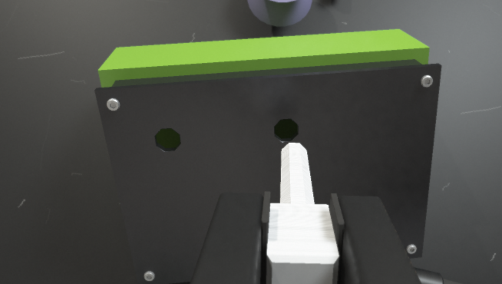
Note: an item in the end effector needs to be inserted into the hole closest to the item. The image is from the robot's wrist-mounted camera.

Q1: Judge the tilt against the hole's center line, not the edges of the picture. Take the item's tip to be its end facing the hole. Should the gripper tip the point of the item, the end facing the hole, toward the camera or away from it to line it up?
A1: Toward the camera

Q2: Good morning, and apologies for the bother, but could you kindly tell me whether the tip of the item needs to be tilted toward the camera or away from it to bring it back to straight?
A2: Toward

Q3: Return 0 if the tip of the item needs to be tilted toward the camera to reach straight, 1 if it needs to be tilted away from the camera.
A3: 0

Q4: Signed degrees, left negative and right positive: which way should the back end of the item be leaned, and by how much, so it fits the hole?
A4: +4°

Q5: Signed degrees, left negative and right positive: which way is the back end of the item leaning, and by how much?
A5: -4°

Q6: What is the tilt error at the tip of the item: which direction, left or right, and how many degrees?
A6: Right, 4°
